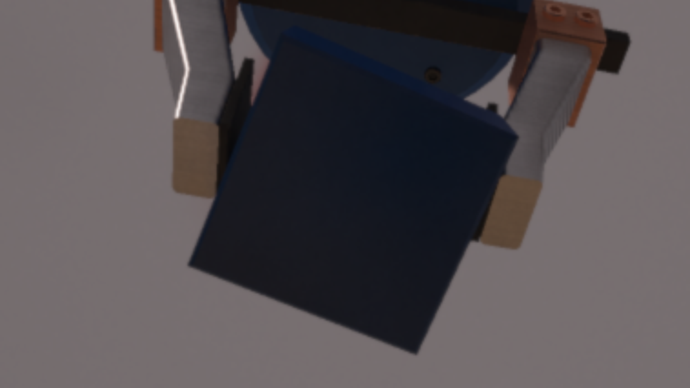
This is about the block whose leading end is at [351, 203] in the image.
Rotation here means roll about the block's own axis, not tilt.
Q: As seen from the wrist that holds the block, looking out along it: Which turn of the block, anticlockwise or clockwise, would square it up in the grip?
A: clockwise
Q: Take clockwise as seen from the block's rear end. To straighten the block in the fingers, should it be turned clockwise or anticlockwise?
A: clockwise
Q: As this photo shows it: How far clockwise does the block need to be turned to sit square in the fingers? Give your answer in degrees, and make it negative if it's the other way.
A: -13.1
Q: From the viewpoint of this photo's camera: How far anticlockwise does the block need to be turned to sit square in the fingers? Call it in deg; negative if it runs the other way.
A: 13.1
